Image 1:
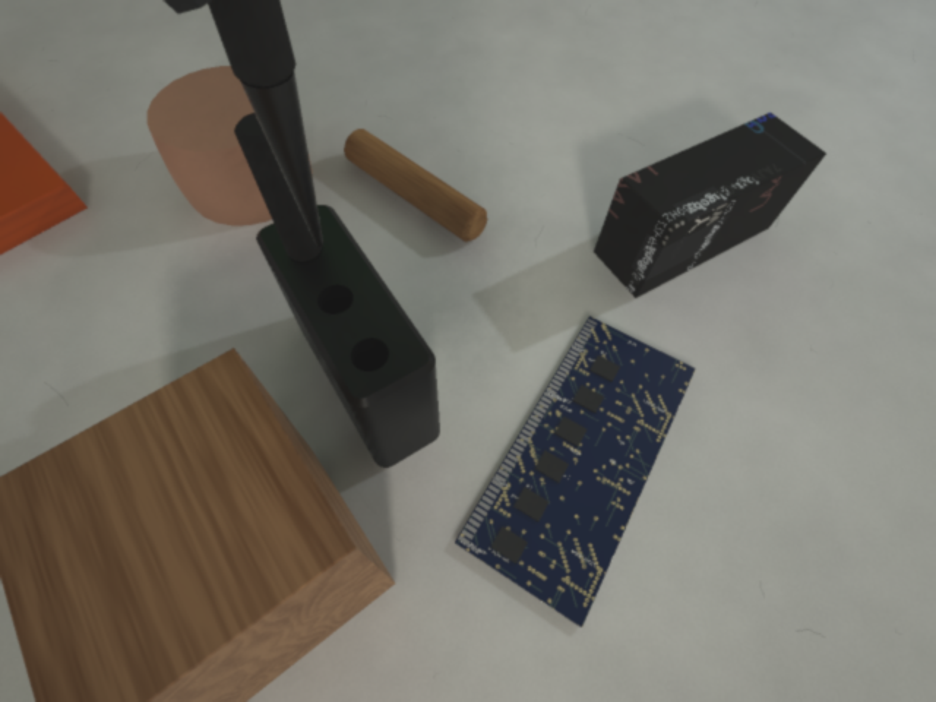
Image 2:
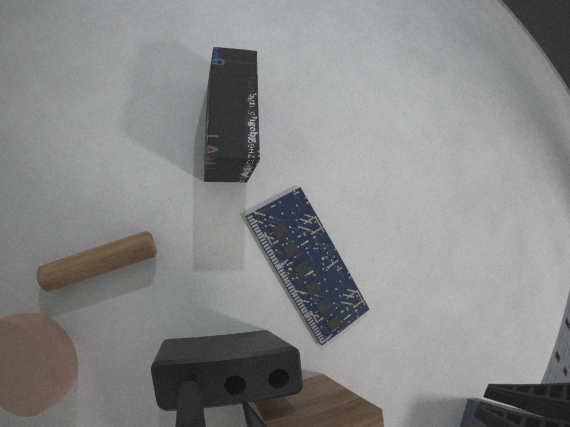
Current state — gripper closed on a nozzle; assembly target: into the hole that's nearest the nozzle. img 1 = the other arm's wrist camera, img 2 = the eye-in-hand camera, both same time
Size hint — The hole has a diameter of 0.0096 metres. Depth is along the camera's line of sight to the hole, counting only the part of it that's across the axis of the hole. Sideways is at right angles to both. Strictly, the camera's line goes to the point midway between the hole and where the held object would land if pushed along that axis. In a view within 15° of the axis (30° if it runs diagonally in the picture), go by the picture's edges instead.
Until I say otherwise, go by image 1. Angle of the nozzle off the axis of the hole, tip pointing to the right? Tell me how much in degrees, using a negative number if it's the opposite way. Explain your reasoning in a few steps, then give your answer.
Tip at (319, 244)
50 mm back along its center line: (246, 8)
If it were straight, that would be at (240, 11)
The difference has a component of 7.4 px to the right
At about 7.12 px/mm, that's 7.4 / 7.12 = 1.0 mm
Its back end leans asin(1.0 / 50) = 1° that way, so its tip points to the left
Answer: -1
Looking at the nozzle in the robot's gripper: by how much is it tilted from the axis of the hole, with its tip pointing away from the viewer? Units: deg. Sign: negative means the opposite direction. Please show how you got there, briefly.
Tip at (319, 244)
50 mm back along its center line: (246, 8)
If it were straight, that would be at (240, 11)
The difference has a component of 2.0 px away from the viewer
At about 3.7 px/mm, that's 2.0 / 3.7 = 0.5 mm
Its back end leans asin(0.5 / 50) = 1° that way, so its tip points toward the viewer
Answer: -1
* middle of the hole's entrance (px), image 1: (335, 299)
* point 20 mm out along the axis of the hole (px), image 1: (318, 249)
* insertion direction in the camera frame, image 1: [-0.02, 0.50, 0.87]
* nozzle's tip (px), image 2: (244, 402)
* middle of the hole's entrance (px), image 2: (235, 385)
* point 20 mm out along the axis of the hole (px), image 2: (242, 401)
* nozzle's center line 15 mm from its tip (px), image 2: (251, 417)
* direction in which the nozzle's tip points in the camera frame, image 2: [-0.28, 0.23, 0.93]
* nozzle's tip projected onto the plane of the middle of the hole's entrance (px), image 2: (235, 383)
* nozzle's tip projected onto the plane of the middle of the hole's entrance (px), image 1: (338, 299)
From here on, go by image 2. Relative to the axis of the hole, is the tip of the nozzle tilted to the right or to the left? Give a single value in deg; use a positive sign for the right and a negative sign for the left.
0
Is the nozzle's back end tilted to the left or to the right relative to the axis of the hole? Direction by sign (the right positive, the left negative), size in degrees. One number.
0
